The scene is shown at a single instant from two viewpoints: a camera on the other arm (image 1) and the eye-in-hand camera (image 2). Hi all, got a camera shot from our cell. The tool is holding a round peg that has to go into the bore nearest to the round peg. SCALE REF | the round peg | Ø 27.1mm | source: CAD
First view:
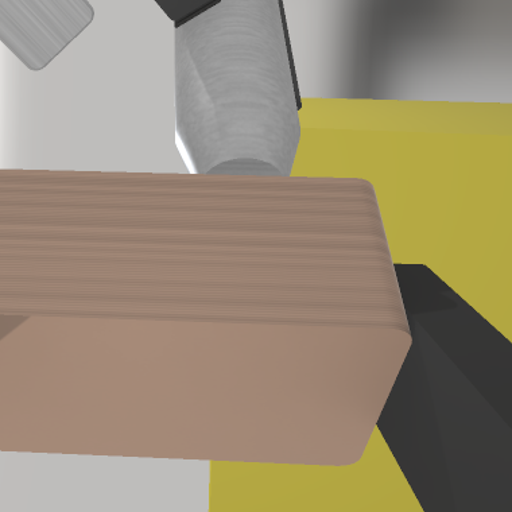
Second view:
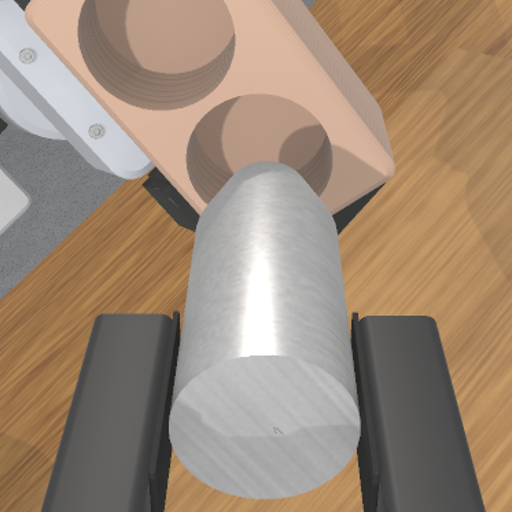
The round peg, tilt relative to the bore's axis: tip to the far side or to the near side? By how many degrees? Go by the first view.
near side, 0.3 degrees
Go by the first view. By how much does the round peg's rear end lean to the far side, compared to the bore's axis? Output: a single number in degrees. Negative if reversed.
+0.3
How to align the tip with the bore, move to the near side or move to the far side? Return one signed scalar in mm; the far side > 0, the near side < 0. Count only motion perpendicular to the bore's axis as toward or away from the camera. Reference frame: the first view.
-1.0
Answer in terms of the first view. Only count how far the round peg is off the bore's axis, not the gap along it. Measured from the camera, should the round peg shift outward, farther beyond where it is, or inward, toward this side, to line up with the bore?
Inward
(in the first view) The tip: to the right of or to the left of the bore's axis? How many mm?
right, 1.8 mm
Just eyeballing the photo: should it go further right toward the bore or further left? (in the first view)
It should go further left.
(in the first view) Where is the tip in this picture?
(242, 189)
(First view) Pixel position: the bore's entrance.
(237, 241)
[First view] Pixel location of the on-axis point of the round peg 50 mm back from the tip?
(229, 45)
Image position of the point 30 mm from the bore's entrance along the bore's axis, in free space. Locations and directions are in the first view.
(229, 136)
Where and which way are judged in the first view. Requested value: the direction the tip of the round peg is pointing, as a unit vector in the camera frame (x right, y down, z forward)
[-0.05, 0.70, -0.71]
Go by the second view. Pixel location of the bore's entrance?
(259, 161)
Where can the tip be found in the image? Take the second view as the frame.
(266, 199)
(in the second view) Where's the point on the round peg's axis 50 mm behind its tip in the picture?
(265, 356)
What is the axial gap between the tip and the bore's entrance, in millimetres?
14.7 mm
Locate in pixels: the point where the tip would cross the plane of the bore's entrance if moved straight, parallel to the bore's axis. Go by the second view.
(267, 166)
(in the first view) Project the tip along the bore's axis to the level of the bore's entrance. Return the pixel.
(246, 244)
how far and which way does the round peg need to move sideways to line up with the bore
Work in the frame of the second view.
1.7 mm left
